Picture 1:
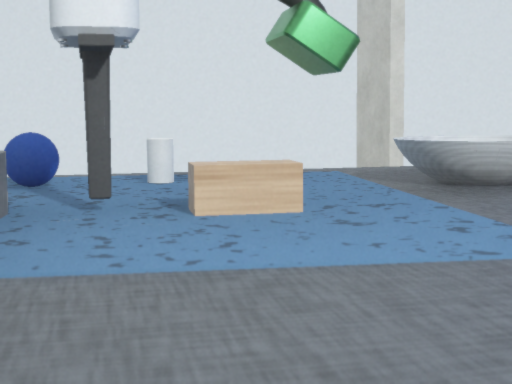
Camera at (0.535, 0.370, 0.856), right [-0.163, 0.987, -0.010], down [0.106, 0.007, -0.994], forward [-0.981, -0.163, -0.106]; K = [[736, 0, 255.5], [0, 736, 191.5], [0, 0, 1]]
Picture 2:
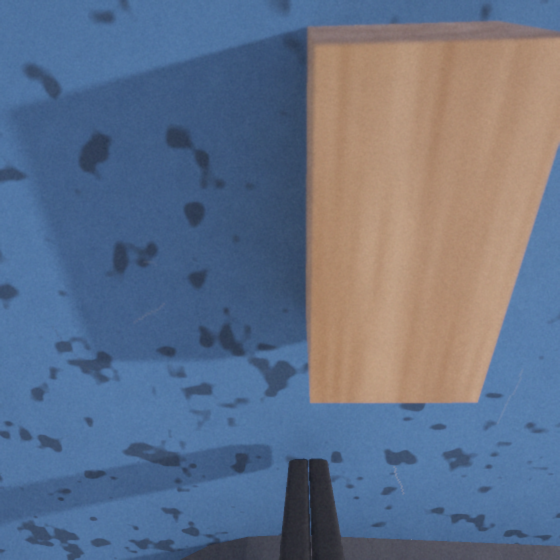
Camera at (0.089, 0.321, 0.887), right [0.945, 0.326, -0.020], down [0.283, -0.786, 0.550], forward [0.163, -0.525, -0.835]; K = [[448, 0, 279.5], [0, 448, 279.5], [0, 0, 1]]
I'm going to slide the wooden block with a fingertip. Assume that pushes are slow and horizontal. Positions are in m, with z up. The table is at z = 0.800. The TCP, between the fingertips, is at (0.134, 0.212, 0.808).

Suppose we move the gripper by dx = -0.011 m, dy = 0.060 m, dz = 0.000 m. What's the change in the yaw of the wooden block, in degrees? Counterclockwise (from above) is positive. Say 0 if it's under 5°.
0

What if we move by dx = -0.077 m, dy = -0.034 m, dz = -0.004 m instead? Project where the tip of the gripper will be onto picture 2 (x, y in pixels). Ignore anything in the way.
(35, 466)

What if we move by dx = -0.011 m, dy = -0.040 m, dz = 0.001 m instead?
(233, 533)
